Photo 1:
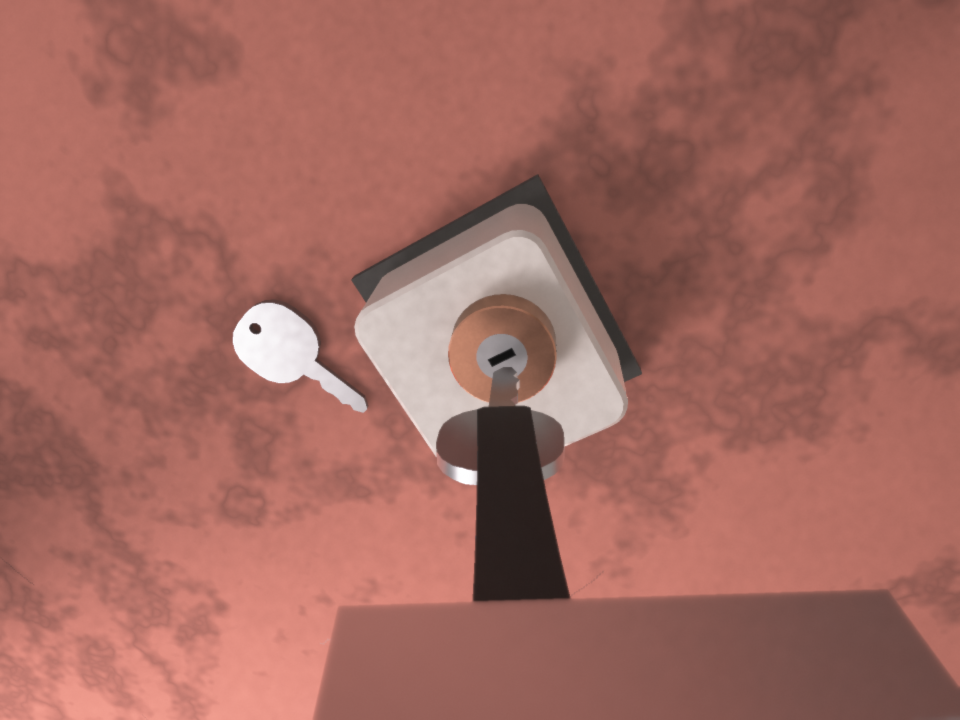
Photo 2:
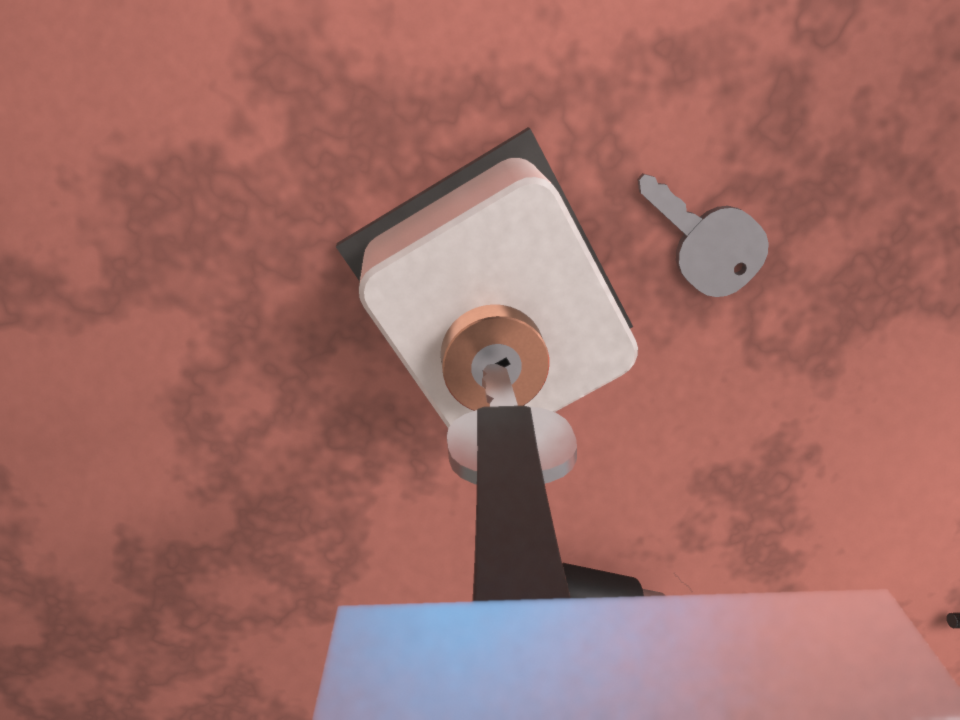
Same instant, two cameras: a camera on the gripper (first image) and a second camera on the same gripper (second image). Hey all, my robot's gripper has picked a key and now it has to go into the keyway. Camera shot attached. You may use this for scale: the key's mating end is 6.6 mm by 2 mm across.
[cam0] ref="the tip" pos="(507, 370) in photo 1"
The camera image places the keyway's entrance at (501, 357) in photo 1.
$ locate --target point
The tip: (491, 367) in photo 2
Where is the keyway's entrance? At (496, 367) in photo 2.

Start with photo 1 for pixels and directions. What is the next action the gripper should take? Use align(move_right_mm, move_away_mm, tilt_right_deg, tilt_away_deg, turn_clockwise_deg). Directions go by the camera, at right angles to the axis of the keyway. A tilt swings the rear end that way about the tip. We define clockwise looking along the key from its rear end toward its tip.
align(-1.8, -1.6, 0, 1, -28)
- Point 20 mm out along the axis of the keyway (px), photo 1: (497, 394)
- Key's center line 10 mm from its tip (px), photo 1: (505, 388)
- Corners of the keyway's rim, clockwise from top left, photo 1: (487, 359), (511, 347), (516, 355), (491, 367)
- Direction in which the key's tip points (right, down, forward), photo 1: [0.08, -0.41, 0.91]
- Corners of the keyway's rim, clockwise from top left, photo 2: (482, 370), (506, 356), (510, 364), (486, 377)
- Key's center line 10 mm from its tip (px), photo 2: (496, 386)
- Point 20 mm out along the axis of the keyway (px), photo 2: (507, 404)
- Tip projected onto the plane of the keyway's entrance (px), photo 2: (489, 361)
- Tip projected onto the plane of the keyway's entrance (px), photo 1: (508, 363)
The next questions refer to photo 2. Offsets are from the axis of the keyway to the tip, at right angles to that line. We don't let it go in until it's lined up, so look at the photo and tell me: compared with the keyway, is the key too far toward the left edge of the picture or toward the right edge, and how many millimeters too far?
Toward the left edge, 1.2 mm
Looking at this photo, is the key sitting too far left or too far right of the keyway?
It's sitting too far left.
